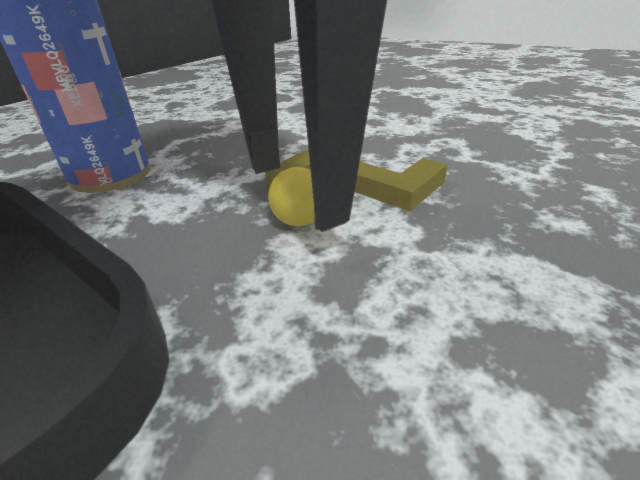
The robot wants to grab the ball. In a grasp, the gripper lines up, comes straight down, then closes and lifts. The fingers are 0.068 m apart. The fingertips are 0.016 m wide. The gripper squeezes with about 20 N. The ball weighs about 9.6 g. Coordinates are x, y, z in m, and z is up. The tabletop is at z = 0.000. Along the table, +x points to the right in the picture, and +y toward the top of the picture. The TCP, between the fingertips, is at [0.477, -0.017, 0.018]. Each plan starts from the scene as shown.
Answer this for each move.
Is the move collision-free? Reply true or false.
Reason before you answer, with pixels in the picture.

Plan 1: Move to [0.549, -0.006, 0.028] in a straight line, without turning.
Path of the gripper's tip: [295, 194] to [430, 164]
Height above the table: 0.018 m to 0.028 m
Nothing is in the way.
Answer: true

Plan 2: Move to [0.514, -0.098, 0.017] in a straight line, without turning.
Path of the gripper's tip: [295, 194] to [390, 308]
Height above the table: 0.018 m to 0.017 m
After 0.018 m, a finger hits the ball at [287, 180].
Answer: false
